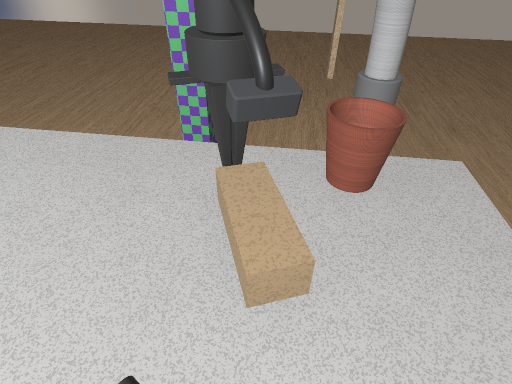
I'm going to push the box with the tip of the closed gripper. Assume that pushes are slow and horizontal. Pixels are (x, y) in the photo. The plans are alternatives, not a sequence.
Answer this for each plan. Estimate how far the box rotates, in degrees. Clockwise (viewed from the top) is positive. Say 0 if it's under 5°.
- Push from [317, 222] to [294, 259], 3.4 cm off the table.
13
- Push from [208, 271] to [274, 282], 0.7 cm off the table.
-26
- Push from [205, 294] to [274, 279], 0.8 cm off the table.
-24
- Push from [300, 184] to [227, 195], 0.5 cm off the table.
-31
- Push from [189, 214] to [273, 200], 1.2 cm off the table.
44
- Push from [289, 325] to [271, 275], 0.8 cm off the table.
0
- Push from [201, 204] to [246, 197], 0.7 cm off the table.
26
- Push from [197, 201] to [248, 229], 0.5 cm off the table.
14
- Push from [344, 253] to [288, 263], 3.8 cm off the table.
16
